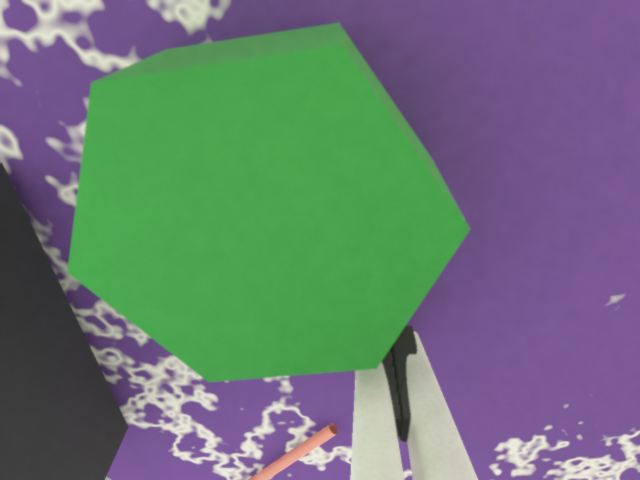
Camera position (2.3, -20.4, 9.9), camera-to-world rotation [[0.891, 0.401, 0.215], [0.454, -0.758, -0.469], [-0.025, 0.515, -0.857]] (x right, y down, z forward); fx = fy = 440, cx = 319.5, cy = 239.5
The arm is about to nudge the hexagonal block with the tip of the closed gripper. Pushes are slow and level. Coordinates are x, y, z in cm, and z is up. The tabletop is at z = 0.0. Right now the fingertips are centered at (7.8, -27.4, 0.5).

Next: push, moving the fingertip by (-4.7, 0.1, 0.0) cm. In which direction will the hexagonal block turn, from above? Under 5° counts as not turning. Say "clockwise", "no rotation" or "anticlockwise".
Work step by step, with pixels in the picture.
The push goes from (386, 336) to (232, 270).
In the picture, it goes mostly left.
The center of mass is at (271, 209). Projected to the push's height, it's at (277, 186).
The push's line passes below the center of mass.
Pushing left, below the center of mass, turns it clockwise.
Answer: clockwise
